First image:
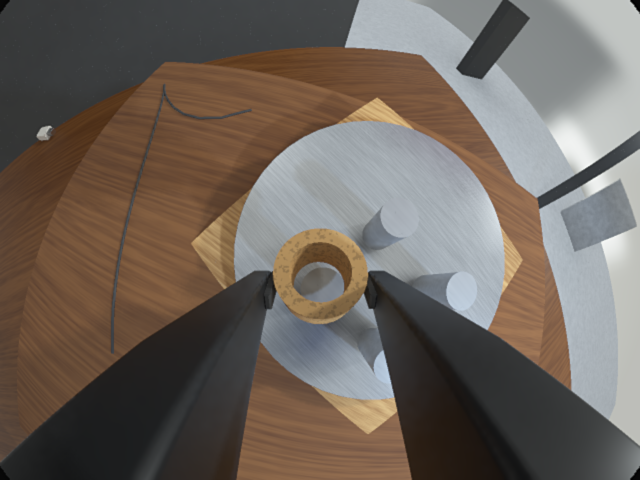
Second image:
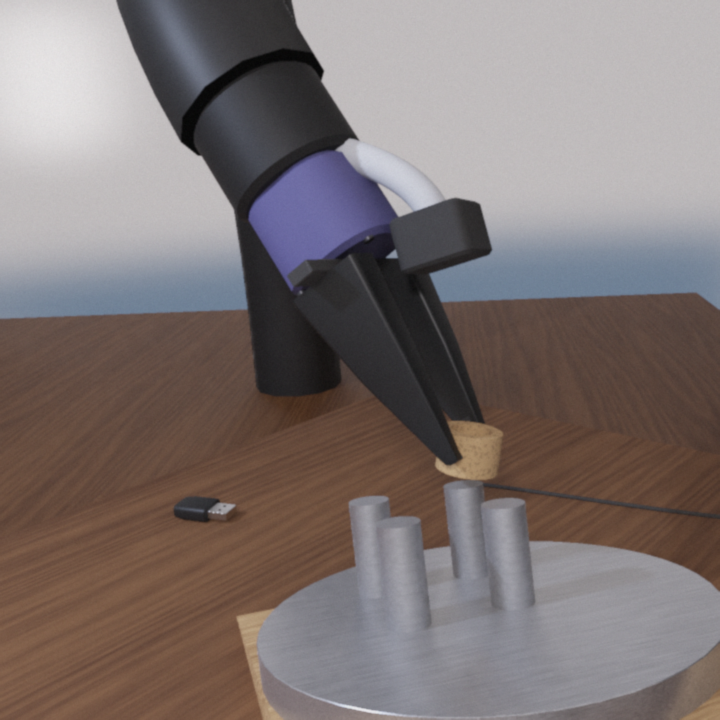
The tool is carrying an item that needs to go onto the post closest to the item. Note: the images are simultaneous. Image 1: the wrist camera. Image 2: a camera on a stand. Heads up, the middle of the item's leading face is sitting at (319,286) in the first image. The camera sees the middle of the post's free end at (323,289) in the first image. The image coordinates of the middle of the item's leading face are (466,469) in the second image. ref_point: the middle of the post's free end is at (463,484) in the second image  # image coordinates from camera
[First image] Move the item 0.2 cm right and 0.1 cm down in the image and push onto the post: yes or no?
No. Swing the item's rear end 15° down in the image, pivoting on its leading end. Then make that move, and guide it straight on.
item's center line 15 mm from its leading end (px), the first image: (320,273)
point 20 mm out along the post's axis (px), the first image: (325,292)
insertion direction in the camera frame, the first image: [-0.02, 0.17, 0.99]
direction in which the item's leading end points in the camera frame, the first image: [-0.03, 0.41, 0.91]
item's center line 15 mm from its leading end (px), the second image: (470,435)
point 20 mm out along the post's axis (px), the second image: (458,437)
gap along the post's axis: 0.6 cm
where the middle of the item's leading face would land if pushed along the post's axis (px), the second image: (467,483)
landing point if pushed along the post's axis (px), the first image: (318,285)

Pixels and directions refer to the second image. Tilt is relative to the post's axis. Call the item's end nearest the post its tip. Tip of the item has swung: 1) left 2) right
1
